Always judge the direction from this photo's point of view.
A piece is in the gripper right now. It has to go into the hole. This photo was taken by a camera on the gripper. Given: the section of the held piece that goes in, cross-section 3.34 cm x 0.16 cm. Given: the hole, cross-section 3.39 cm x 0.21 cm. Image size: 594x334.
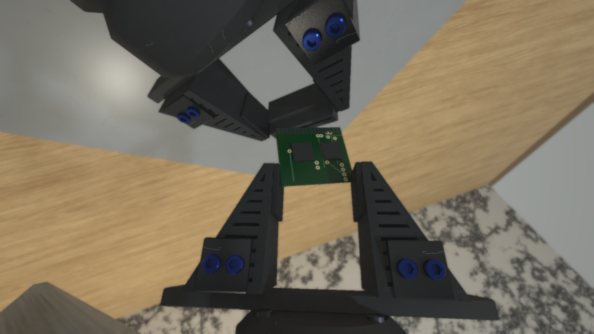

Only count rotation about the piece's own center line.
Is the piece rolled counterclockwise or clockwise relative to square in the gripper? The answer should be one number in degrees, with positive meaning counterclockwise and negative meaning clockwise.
-14
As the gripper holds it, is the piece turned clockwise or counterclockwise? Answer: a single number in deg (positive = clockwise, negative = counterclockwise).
14
